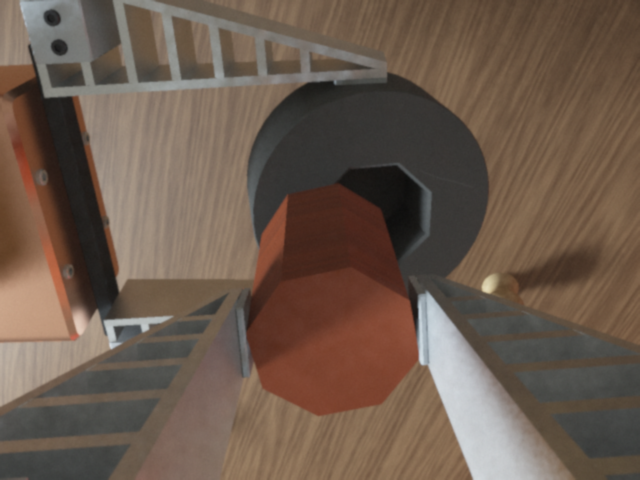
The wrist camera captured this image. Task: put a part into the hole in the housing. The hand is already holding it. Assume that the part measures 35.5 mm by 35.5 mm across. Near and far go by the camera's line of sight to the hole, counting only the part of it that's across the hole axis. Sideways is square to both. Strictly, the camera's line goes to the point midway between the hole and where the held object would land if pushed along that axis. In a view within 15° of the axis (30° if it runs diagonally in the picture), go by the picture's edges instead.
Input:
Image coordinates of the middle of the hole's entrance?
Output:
[373, 220]

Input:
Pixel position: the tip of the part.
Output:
[326, 244]

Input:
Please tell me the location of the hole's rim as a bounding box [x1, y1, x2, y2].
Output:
[318, 166, 428, 269]

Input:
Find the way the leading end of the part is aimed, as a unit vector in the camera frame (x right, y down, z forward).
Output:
[-0.02, -0.40, 0.92]

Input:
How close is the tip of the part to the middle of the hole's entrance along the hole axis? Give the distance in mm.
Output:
14.4 mm

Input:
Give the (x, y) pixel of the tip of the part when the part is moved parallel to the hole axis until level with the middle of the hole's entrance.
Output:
[318, 223]

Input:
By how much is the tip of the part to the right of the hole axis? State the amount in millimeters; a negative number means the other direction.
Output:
-16.4

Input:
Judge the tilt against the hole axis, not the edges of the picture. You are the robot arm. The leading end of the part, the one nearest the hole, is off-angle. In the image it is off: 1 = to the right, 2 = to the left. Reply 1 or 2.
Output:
1

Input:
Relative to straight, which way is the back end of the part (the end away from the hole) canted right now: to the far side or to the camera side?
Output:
Camera side

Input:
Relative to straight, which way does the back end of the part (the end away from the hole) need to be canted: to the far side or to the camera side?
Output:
Far side

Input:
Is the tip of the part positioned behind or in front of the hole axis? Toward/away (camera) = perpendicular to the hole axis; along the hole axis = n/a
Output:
in front

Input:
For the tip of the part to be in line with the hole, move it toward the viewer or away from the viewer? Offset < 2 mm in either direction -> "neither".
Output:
away
